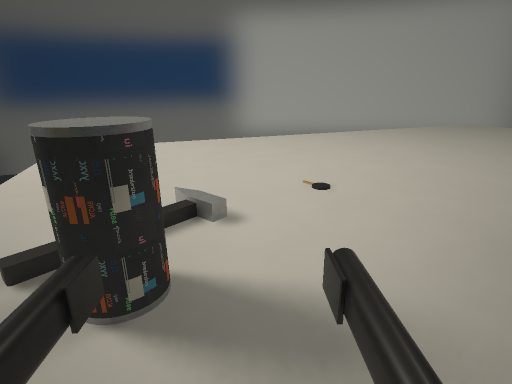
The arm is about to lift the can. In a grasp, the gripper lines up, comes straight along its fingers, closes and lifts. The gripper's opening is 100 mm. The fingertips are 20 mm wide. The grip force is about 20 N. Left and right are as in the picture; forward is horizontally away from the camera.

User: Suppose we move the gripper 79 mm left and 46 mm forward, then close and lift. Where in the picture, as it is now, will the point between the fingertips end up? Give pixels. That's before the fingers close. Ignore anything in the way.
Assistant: [91, 229]

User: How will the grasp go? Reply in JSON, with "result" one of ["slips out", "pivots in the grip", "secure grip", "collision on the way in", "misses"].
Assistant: {"result": "slips out"}
